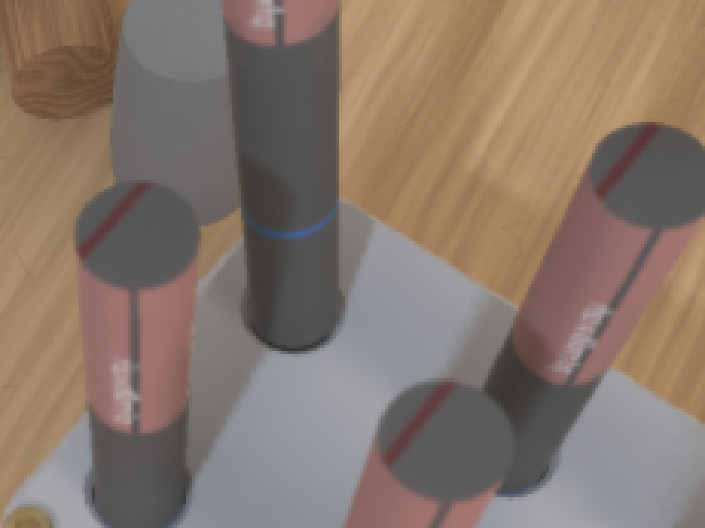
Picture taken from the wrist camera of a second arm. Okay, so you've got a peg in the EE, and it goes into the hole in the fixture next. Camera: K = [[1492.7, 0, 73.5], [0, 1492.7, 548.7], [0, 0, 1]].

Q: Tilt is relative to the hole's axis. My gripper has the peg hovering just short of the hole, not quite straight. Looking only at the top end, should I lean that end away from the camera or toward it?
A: Toward the camera.
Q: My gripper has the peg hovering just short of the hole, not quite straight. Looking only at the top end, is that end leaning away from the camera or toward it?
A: Away from the camera.
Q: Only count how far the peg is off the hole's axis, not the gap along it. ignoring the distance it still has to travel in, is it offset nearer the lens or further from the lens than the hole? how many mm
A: nearer the lens, 1.3 mm
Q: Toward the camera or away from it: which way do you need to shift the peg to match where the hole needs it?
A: Away
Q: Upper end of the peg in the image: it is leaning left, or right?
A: left
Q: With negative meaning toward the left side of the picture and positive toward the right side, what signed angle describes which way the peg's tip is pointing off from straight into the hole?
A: +7°
